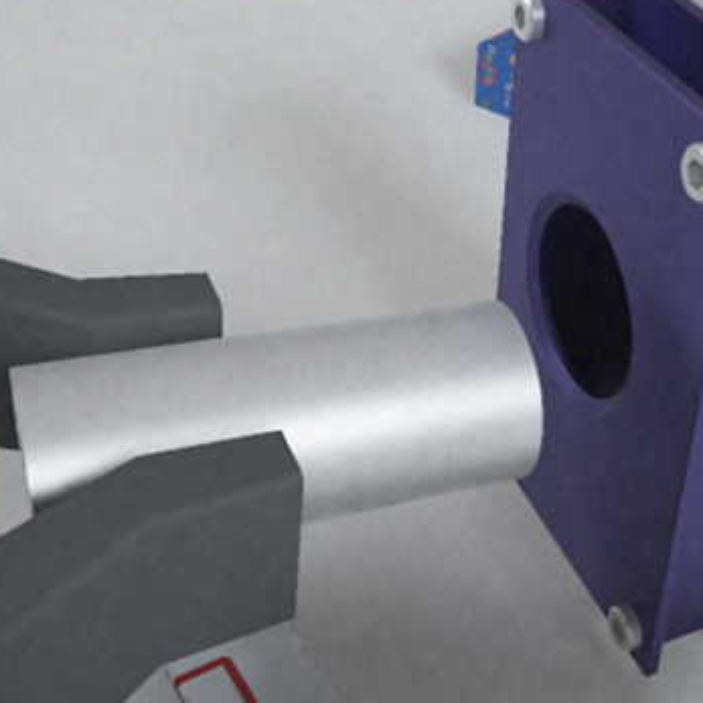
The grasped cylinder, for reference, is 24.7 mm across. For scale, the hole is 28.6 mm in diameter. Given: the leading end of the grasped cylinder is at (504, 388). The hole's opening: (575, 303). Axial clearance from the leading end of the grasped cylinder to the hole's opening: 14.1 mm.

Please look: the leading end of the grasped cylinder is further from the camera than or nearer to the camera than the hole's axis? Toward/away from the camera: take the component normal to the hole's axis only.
nearer
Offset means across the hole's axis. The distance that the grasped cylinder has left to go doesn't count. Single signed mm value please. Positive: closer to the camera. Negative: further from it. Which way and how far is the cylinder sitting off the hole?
1
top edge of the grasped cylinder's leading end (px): (489, 300)
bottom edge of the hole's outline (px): (597, 401)
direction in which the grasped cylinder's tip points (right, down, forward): [0.88, -0.13, 0.46]
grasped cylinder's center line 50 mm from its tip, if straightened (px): (117, 482)
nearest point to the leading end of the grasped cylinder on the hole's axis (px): (485, 323)
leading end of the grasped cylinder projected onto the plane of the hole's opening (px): (594, 367)
